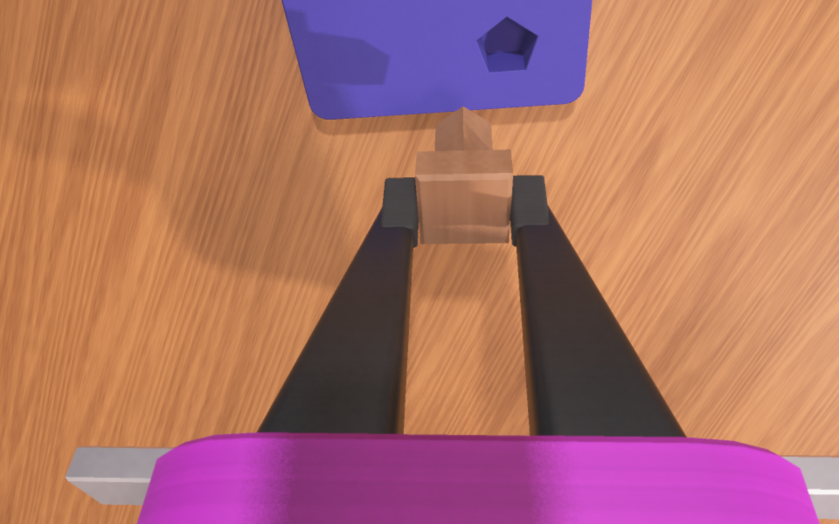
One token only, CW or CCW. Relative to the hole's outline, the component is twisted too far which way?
CW

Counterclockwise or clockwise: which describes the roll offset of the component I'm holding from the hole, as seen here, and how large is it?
Clockwise, 3°.

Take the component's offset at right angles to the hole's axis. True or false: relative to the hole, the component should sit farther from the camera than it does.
False

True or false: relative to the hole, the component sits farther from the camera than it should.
True

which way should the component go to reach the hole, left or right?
right

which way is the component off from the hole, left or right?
left

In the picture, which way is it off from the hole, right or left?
left
